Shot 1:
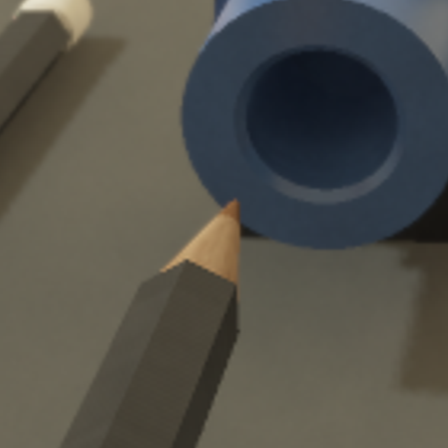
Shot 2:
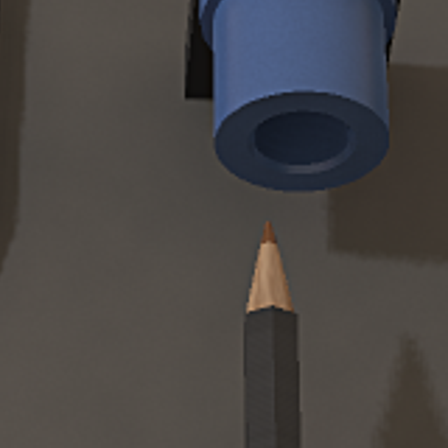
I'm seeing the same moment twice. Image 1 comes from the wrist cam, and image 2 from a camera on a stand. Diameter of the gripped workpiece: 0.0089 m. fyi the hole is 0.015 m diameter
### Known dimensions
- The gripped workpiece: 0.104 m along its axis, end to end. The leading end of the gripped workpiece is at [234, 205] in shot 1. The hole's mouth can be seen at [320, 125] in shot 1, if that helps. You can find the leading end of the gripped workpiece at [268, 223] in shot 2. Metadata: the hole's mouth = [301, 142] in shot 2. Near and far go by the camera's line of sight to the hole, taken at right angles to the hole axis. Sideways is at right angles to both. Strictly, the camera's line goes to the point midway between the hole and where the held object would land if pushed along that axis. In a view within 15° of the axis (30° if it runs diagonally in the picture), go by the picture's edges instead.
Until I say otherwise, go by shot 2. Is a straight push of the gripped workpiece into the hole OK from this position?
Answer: Not yet. Shift the gripped workpiece 5 mm to the right. Then push it straight in.
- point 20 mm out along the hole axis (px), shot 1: [282, 225]
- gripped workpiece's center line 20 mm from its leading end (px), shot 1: [182, 325]
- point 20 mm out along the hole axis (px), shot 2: [305, 251]
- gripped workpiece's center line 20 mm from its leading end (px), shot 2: [270, 335]
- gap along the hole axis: 14 mm
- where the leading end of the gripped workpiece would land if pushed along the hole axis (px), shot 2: [266, 145]
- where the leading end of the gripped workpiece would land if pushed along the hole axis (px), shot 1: [265, 133]
